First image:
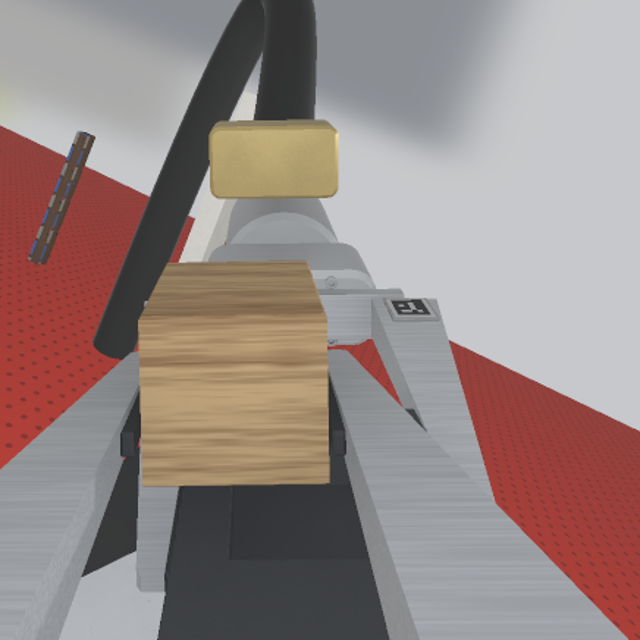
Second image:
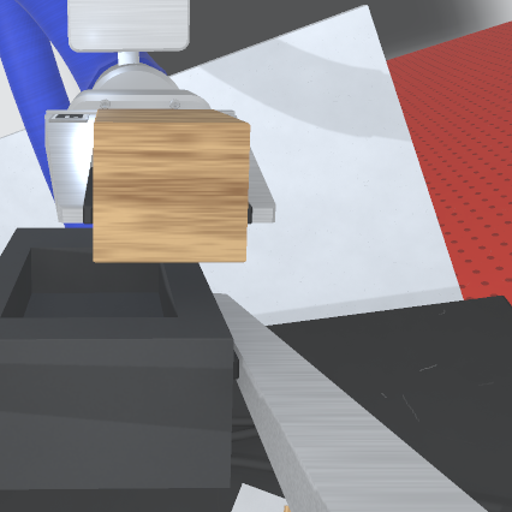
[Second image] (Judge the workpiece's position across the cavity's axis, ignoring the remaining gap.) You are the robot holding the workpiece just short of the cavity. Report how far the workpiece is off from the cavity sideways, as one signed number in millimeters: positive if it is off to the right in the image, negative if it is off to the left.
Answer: +18 mm

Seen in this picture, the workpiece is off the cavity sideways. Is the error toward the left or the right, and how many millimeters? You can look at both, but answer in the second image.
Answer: Toward the right, 18 mm

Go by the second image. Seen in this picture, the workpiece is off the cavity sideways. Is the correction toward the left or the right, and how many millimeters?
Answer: Toward the left, 18 mm
